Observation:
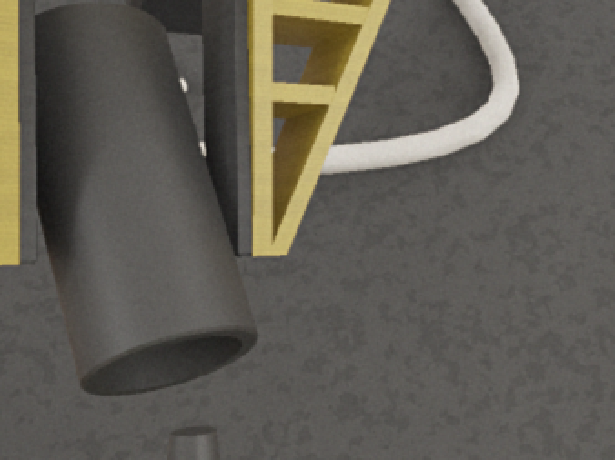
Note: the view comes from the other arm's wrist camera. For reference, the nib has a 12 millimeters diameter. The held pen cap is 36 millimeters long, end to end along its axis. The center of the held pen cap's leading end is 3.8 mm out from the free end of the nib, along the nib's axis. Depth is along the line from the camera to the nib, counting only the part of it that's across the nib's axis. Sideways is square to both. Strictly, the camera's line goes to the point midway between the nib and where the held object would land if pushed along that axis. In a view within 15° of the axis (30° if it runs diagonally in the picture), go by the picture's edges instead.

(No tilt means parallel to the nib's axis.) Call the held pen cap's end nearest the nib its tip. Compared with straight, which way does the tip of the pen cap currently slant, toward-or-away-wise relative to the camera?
Toward the camera
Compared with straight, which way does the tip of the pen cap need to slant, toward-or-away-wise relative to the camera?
Away from the camera
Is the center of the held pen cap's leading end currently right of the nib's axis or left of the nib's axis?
Left
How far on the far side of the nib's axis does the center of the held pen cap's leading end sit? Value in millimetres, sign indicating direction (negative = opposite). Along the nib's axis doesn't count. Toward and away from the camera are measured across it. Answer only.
13
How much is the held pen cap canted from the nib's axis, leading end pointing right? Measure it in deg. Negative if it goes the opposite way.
13
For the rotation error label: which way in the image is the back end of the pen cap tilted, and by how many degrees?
Left, 13°
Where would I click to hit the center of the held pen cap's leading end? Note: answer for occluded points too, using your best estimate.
(174, 363)
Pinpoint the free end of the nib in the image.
(193, 431)
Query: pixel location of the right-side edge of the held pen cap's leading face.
(259, 340)
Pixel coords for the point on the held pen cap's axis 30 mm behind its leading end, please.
(101, 99)
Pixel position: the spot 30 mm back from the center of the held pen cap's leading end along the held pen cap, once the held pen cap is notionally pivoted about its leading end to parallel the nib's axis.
(172, 51)
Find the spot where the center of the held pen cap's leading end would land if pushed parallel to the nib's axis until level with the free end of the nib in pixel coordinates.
(174, 403)
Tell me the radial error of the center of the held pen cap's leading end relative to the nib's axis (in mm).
13 mm
